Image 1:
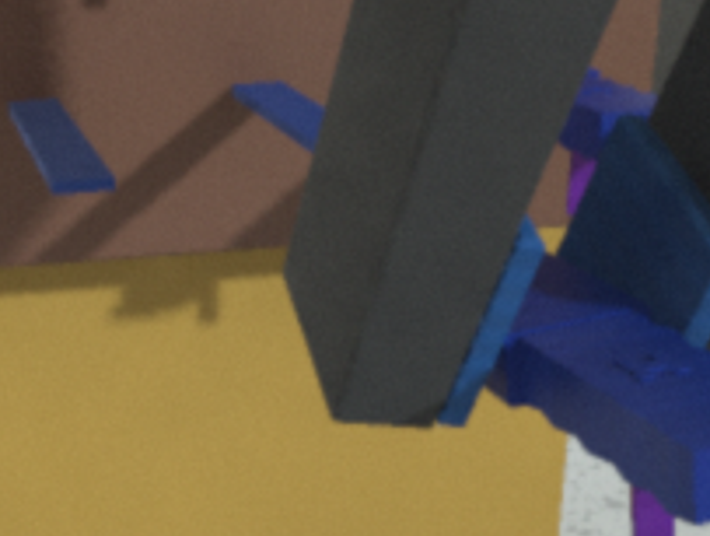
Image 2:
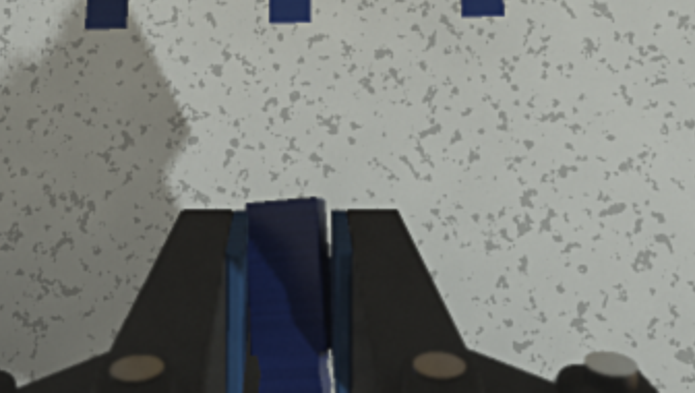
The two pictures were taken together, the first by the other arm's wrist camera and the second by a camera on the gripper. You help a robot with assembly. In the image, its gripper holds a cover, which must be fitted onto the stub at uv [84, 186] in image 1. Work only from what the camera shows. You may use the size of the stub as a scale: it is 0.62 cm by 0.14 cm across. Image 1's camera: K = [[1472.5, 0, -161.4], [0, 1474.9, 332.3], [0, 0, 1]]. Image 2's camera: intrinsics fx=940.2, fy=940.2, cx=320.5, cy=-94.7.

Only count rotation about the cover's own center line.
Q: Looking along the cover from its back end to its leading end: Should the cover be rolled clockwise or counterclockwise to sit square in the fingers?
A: Clockwise
